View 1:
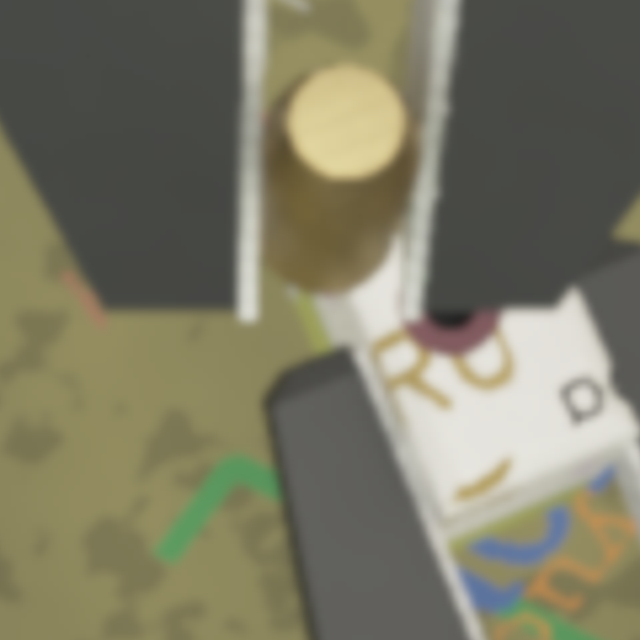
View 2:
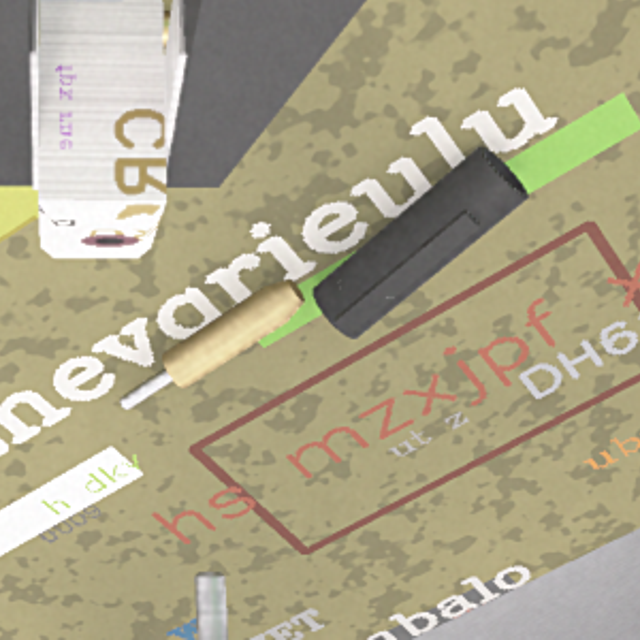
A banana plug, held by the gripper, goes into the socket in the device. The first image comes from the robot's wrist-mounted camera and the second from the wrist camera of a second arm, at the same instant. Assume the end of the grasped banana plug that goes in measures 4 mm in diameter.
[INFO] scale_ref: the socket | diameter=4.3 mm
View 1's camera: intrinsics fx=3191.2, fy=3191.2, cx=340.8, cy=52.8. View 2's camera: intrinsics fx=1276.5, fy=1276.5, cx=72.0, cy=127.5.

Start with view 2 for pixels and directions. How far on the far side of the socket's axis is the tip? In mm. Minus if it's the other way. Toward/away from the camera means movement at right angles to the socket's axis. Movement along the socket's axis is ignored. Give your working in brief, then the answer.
Tip at x=209, y=571, socket at x=109, y=240
Gap along the axis ≈ 44.2 mm
Pushed straight in, it lands at x=200, y=241
Its miss has a component of 1.4 px away from the camera
Scale that way ≈ 1.52 px/mm
Offset = 1.4 / 1.52 = 0.9 mm
=> +0.9
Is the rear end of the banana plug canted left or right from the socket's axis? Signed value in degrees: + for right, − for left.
+1
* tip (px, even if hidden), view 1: x=318, y=267
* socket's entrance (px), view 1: x=450, y=304
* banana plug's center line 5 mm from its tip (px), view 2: x=211, y=612
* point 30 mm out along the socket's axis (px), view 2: x=111, y=459
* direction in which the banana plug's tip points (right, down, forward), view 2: [-0.02, -0.94, 0.33]
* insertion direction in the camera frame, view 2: [0.00, -0.95, 0.30]
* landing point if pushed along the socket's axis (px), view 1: x=302, y=367
